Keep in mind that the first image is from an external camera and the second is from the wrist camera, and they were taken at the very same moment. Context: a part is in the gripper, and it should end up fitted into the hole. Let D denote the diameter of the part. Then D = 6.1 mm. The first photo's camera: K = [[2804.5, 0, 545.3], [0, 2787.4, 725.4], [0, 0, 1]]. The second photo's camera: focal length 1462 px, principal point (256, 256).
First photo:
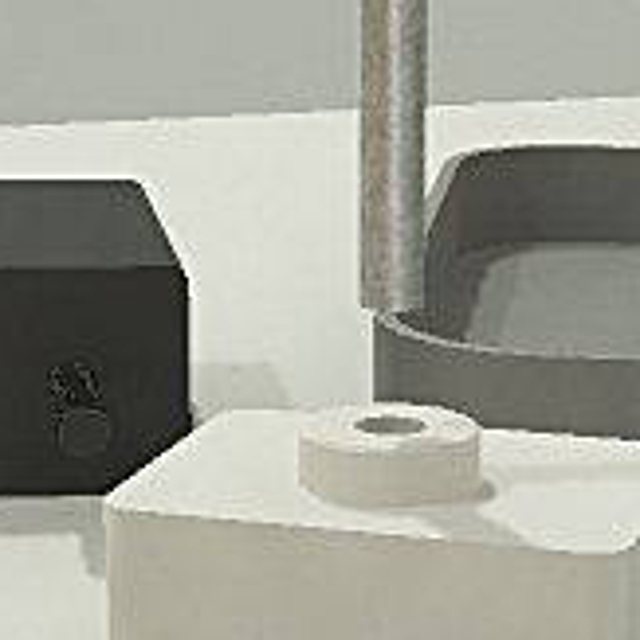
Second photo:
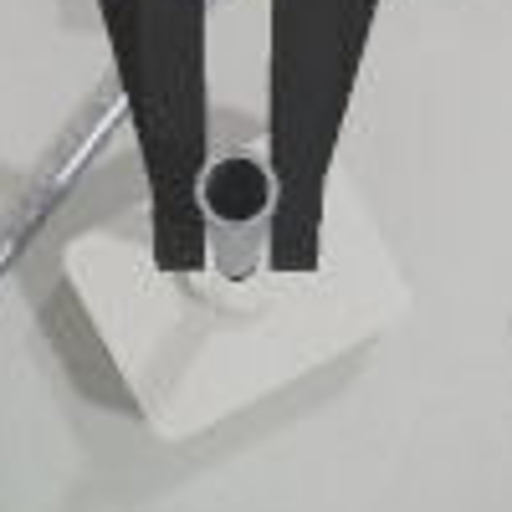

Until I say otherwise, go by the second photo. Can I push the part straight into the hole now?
Yes. It's lined up and straight, so guide it straight in.
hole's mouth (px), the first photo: (390, 425)
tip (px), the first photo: (391, 304)
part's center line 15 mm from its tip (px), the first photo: (393, 143)
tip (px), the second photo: (236, 257)
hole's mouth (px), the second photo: (236, 260)
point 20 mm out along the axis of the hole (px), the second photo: (236, 255)
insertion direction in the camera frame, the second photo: [-0.01, 0.04, 1.00]
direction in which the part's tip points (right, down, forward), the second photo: [-0.01, 0.04, 1.00]
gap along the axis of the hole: 11.7 mm
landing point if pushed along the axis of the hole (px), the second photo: (236, 260)
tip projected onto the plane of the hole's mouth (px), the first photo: (390, 425)
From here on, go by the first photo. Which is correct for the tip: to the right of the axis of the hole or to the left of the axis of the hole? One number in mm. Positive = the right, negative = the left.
0.0
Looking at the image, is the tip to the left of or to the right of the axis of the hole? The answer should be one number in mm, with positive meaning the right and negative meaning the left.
0.0
